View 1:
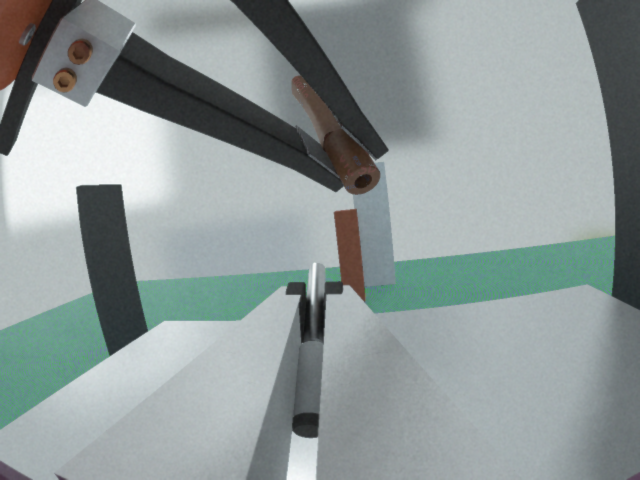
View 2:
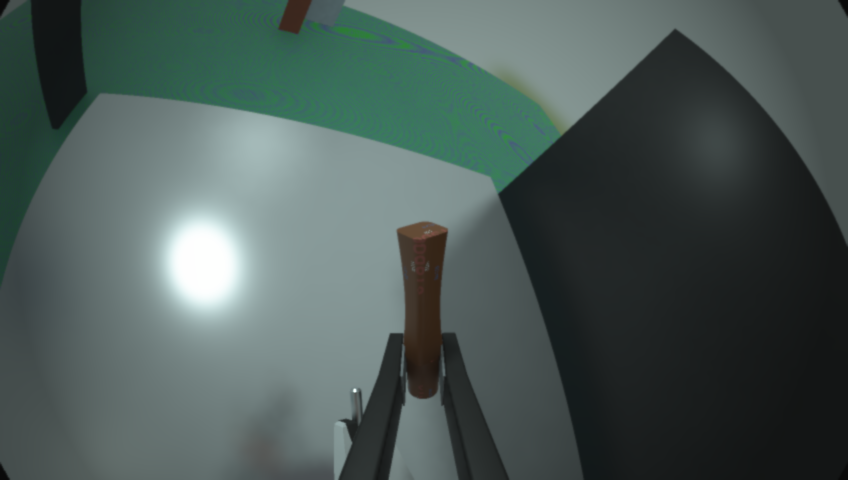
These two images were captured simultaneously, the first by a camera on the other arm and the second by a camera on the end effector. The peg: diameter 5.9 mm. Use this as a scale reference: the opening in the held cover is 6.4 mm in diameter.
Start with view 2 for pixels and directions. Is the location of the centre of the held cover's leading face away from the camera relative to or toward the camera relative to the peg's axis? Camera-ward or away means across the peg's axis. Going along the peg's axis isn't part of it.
toward
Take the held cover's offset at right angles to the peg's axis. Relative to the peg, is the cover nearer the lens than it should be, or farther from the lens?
Nearer
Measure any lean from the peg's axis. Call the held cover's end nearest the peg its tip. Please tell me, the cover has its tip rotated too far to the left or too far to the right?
Too far to the right.
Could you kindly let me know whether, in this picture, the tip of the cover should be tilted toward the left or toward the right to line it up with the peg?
The tip should be tilted toward the left.
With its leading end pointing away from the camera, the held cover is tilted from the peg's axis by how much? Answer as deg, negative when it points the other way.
30
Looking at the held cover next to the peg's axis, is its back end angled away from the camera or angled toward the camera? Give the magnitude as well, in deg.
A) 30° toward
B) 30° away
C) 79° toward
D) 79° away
A
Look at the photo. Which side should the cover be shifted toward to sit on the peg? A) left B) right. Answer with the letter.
A
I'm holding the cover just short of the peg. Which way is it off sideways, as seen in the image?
Right.
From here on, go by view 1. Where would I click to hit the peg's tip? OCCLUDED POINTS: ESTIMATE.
(317, 267)
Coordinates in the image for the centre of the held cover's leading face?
(363, 181)
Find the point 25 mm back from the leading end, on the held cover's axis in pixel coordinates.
(337, 137)
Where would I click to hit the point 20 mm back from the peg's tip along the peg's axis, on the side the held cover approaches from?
(318, 239)
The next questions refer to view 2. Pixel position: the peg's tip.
(355, 387)
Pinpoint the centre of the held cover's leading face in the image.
(423, 387)
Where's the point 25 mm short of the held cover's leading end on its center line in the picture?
(422, 345)
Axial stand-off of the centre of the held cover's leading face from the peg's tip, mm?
5.2 mm
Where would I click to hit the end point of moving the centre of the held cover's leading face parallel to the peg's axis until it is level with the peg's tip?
(423, 398)
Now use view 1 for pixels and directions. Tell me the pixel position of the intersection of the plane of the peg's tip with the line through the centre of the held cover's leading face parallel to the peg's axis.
(364, 187)
